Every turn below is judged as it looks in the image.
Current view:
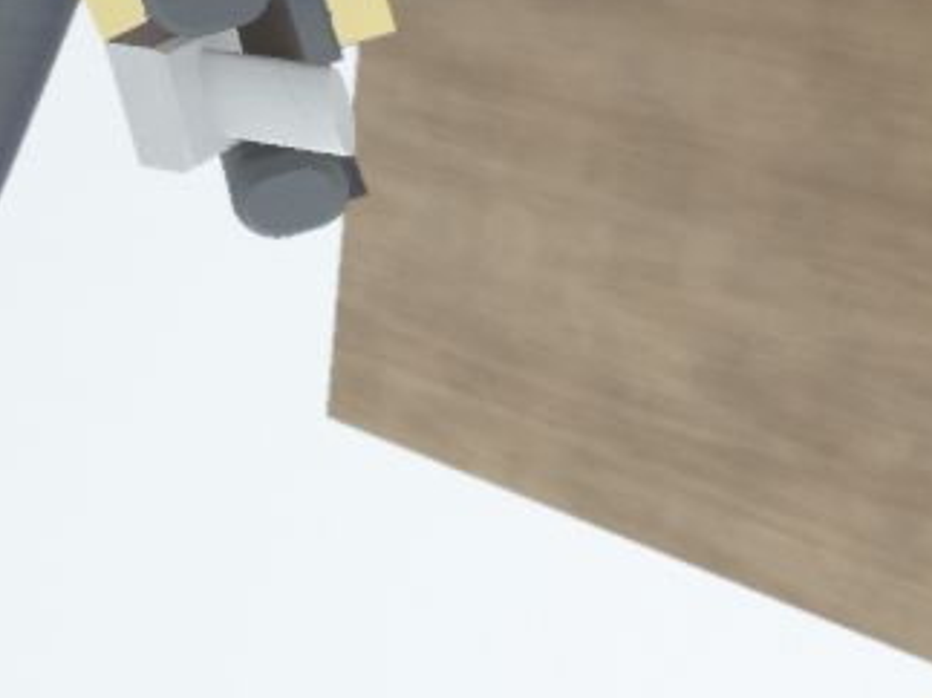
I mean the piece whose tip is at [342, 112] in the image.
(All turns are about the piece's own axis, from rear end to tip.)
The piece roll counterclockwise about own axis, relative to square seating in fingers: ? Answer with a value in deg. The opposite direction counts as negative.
-10.2
